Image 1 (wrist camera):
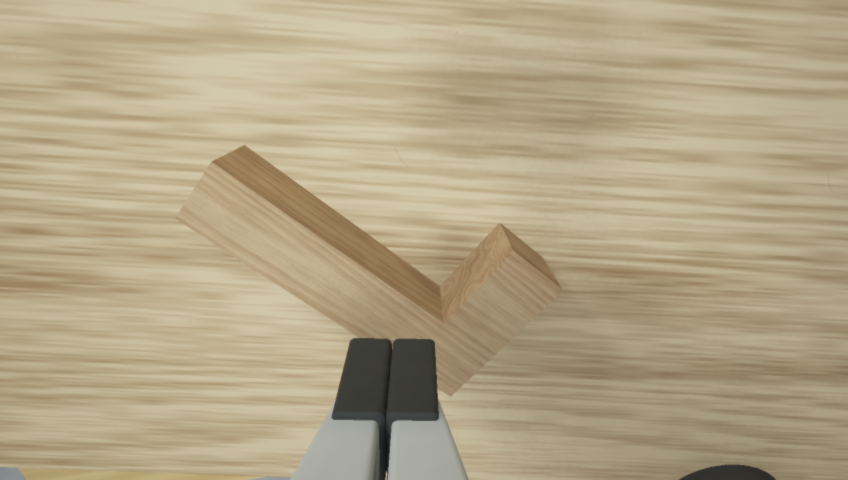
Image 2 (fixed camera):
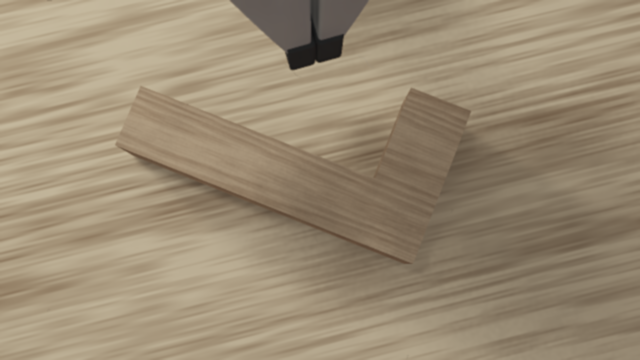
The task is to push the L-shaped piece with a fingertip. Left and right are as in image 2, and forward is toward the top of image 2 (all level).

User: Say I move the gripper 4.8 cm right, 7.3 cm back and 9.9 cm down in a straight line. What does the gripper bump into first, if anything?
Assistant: The L-shaped piece
